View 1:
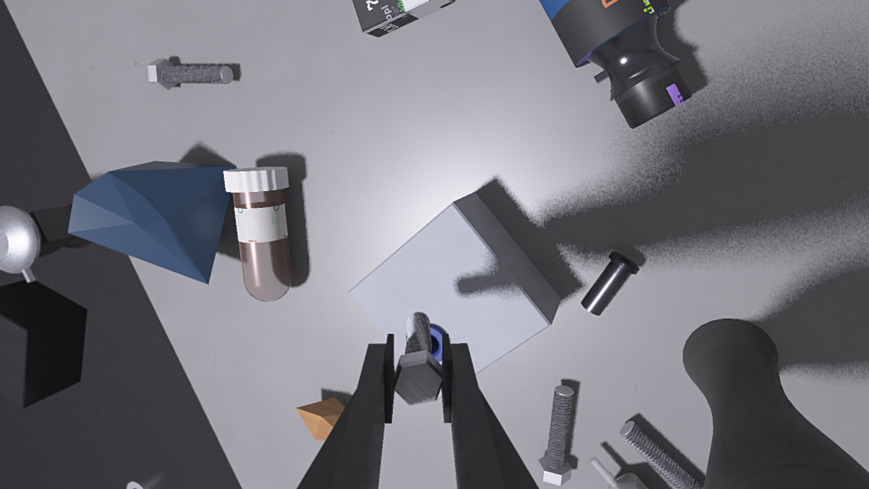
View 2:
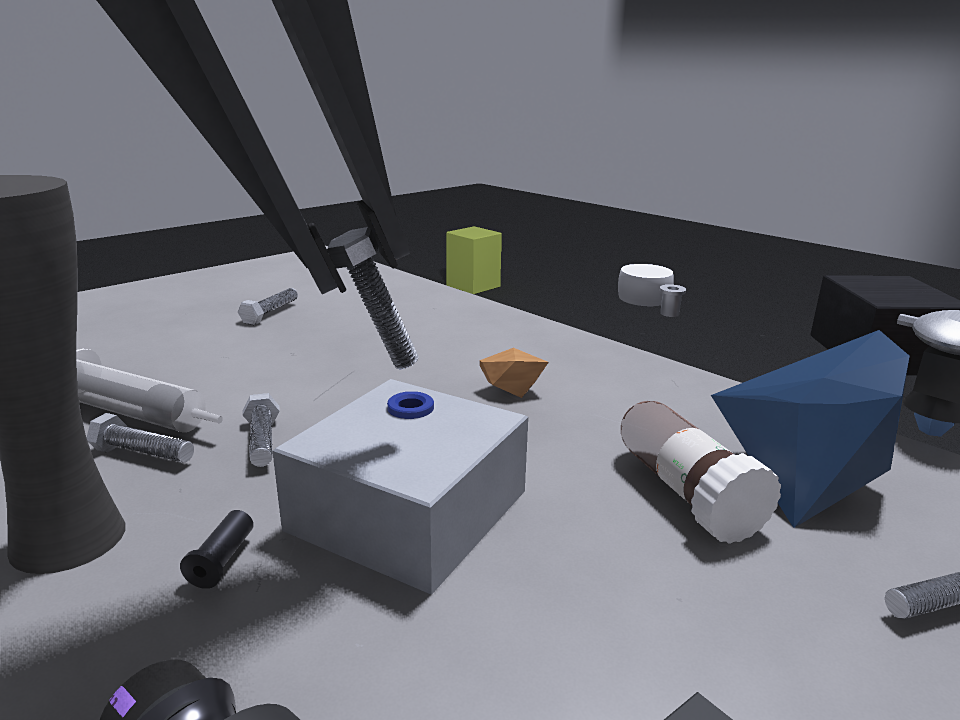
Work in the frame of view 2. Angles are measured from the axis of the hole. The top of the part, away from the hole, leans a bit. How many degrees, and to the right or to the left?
21° to the left
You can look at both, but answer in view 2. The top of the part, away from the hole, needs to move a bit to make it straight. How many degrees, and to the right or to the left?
21° to the right
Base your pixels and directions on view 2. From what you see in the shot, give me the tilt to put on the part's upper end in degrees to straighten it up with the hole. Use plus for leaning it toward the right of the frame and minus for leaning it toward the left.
21°
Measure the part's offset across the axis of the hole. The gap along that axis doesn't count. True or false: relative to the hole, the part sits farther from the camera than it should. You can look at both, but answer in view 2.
False
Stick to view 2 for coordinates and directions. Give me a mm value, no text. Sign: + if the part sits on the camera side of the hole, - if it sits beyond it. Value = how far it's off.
19
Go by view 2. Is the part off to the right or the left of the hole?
It's off to the left.
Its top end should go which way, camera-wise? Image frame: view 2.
Away from the camera.
